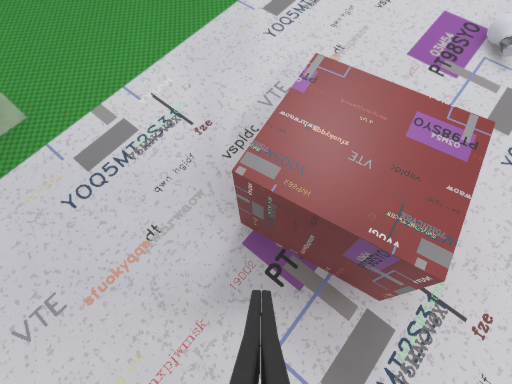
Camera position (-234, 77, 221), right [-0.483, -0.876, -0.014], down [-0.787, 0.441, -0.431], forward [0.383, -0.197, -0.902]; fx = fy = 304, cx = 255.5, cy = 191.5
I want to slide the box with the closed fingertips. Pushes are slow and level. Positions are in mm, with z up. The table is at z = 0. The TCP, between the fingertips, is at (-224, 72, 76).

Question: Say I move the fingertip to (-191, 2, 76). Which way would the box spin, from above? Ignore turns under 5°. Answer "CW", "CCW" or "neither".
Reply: neither

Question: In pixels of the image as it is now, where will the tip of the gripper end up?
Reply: (343, 183)

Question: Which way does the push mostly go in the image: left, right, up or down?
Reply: up
